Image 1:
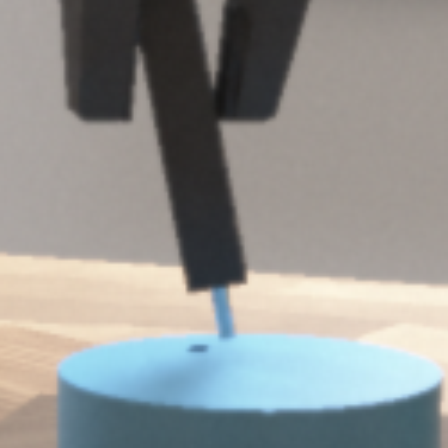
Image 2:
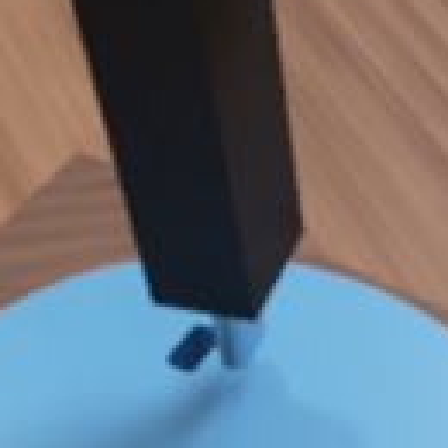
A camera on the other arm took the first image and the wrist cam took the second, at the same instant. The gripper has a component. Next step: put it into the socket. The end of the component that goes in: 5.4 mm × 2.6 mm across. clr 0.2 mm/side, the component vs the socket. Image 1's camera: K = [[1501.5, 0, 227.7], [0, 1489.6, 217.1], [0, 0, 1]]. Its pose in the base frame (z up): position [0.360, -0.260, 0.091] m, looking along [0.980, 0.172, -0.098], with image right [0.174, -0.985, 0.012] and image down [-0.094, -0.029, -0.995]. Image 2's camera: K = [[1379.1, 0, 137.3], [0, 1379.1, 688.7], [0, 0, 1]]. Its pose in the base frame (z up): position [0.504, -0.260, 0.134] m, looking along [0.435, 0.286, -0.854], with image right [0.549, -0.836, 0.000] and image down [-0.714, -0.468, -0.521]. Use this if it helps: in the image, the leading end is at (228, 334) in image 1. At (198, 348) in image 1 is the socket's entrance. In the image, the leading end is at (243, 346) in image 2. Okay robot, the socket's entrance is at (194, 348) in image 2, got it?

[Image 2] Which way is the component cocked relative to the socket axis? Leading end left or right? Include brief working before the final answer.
Leading end at (243, 346)
20 mm back along its center line: (203, 141)
If it were straight, that would be at (262, 136)
The difference has a component of 59.1 px left
At about 14.3 px/mm, that's 59.1 / 14.3 = 4.1 mm
Its rear end leans asin(4.1 / 20) = 12° that way, so its leading end points right
=> Right

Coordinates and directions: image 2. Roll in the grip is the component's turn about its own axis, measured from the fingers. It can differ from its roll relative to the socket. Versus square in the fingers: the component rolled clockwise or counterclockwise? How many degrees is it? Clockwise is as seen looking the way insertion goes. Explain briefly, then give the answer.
Across its leading end, its midline runs from (229, 343) to (258, 348)
Square in the fingers, that would run from (228, 348) to (259, 343)
So it's rolled about 25° clockwise
=> Clockwise, 25°

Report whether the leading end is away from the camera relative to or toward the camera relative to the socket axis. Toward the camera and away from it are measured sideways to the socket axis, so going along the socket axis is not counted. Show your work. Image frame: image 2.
Image 2: leading end at (243, 346), socket at (194, 348)
Image 1: leading end at (228, 334), socket at (198, 348)
Let g be the gap along the axis, d the offset away from image 2's camera, and s the offset to the right in image 2
s ≈ 4.1 mm
In image 2 it looks 0.3 mm out along the axis: 0.71 g + 0.7 d - 0.02 s = 0.3
In image 1 it looks 2.1 mm out along the axis: 0.98 g + 0.18 d + 0.06 s = 2.1
Solving: g = 2.2 mm, d = -1.7 mm
=> Toward

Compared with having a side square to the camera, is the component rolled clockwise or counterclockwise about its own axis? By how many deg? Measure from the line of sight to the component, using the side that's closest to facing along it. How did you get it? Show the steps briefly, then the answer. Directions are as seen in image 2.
Across its leading end, its midline runs from (229, 343) to (258, 348)
Square to the camera, that would run from (228, 349) to (259, 342)
So it's rolled about 31° clockwise
=> Clockwise, 31°
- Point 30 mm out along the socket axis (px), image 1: (200, 149)
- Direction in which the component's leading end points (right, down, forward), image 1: [0.18, 0.97, 0.17]
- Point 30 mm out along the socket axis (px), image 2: (210, 14)
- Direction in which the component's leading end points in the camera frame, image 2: [0.21, 0.51, 0.83]
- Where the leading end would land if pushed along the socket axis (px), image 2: (242, 365)
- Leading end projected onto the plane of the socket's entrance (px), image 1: (227, 349)

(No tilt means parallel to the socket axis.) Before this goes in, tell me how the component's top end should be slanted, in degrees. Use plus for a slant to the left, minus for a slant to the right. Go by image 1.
-11°
